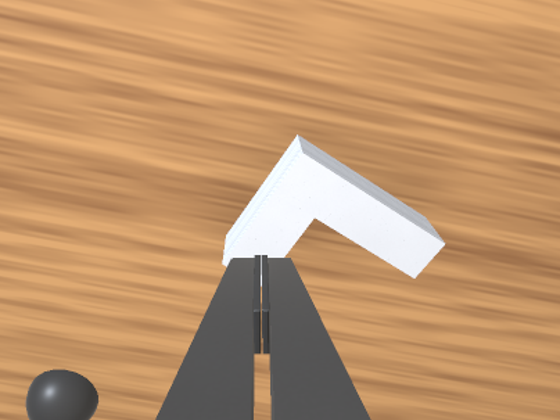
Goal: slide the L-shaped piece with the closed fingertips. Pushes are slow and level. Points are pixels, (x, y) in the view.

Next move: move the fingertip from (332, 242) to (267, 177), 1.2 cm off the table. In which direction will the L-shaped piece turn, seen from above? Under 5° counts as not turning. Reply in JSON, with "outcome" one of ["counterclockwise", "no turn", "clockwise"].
{"outcome": "clockwise"}
